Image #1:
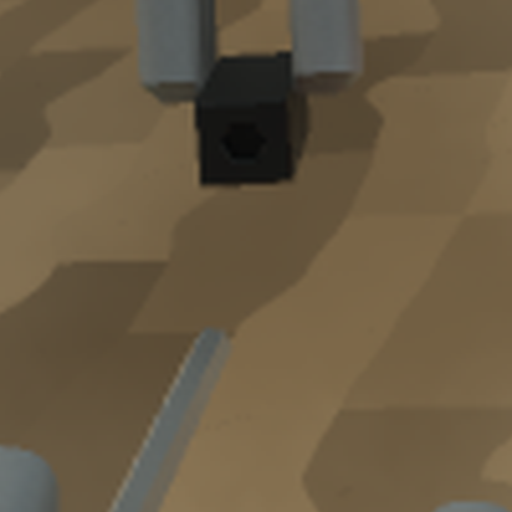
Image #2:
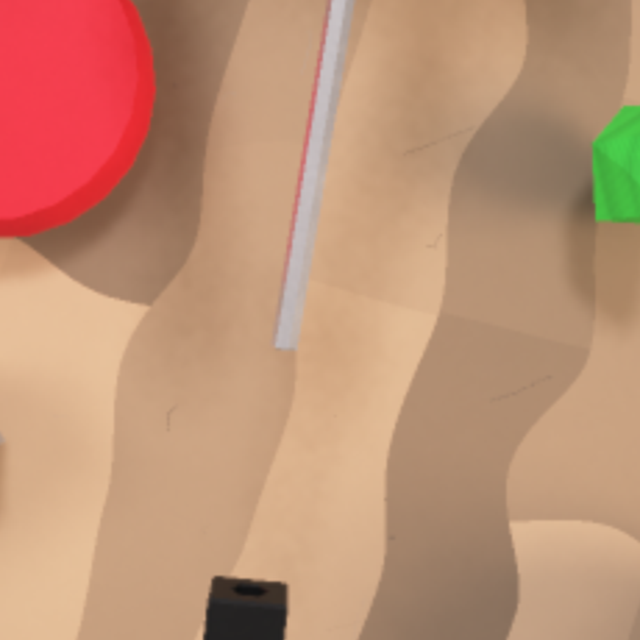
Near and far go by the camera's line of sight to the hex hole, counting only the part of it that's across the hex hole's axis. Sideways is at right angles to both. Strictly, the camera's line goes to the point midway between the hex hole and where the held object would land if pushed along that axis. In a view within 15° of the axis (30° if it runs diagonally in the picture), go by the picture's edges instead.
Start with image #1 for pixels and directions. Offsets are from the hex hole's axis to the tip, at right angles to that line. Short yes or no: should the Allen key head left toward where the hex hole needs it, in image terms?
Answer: Yes
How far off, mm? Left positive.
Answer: -3.9 mm
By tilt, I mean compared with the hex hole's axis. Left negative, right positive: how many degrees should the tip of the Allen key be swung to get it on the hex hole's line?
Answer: -2°
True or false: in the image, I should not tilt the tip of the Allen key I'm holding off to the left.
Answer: False
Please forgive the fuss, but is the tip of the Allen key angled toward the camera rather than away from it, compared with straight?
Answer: Yes
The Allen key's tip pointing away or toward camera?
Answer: toward
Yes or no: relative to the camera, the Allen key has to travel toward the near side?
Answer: Yes
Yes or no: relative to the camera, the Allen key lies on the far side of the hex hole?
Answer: Yes
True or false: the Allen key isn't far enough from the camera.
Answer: False
